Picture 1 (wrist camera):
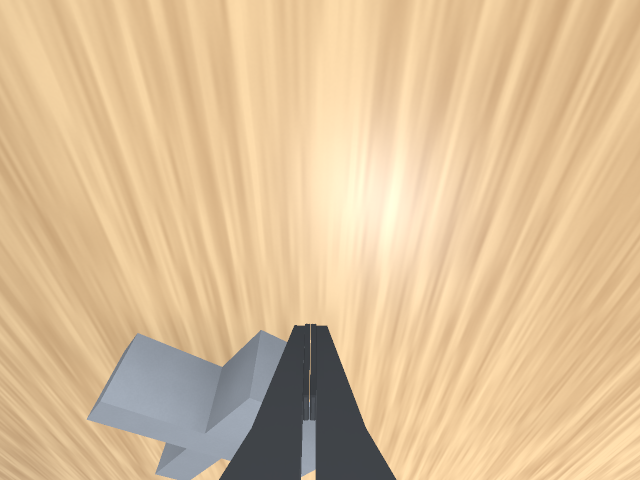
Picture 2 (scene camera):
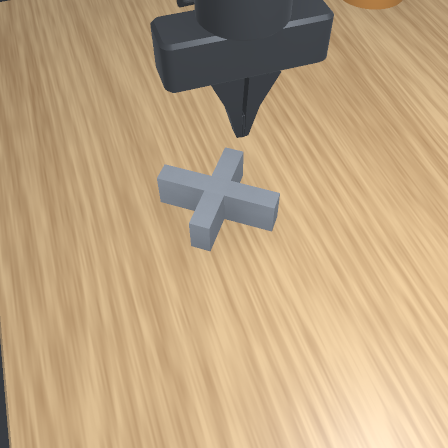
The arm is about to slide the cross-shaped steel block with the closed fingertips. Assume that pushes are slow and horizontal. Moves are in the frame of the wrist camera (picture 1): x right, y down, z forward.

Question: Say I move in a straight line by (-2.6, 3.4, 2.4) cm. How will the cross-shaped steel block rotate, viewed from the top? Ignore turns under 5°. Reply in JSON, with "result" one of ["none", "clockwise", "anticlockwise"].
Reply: {"result": "none"}

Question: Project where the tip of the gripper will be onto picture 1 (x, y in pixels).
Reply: (252, 398)

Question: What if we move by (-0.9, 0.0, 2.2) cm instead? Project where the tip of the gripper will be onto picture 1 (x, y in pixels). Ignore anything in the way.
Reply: (290, 320)

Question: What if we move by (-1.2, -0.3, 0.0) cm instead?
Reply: (276, 328)

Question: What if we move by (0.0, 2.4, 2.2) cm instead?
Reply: (312, 377)

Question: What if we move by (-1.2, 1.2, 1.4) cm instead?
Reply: (281, 355)

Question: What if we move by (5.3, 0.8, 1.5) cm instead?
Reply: (441, 344)
